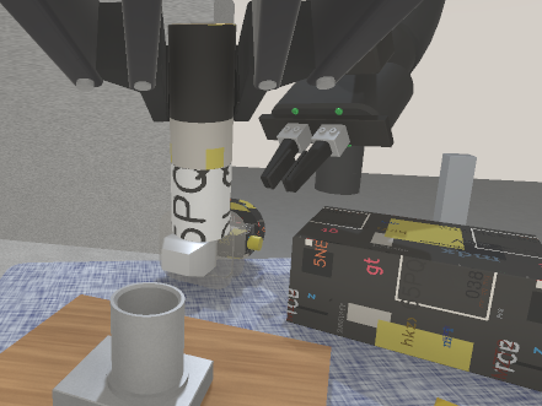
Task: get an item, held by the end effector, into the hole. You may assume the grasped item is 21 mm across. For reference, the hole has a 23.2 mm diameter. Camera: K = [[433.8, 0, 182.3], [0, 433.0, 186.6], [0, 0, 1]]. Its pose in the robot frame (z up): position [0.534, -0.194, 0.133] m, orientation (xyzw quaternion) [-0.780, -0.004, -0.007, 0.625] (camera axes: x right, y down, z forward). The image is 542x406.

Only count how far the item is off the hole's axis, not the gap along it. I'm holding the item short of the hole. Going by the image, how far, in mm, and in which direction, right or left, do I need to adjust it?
19.3 mm, left
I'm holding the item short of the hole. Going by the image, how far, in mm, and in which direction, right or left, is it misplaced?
19.3 mm, right
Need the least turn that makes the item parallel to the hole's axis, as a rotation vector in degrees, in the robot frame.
[-8, 1, 0]
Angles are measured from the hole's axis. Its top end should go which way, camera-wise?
Away from the camera.
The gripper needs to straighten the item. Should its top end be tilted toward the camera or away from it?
away
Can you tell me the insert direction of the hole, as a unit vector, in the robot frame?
[0.00, 0.00, -1.00]
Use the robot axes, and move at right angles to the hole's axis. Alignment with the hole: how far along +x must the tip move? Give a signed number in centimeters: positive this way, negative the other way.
-1.93
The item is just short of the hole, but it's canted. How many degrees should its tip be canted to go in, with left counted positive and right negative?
+2°
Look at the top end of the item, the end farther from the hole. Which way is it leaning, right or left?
Left
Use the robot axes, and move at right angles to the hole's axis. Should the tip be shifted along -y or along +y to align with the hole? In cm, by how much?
0.12 cm +y
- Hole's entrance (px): [147, 298]
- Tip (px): [200, 229]
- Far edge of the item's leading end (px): [199, 217]
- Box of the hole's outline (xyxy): [117, 284, 178, 313]
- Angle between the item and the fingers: 57°
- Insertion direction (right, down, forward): [-0.02, 0.98, 0.22]
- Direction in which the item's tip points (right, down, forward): [0.01, 0.94, 0.35]
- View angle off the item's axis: 64°
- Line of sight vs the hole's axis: 63°
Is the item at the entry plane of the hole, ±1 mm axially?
No
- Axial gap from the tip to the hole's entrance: 2.81 cm
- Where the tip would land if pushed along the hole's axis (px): [198, 300]
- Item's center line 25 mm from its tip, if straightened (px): [202, 161]
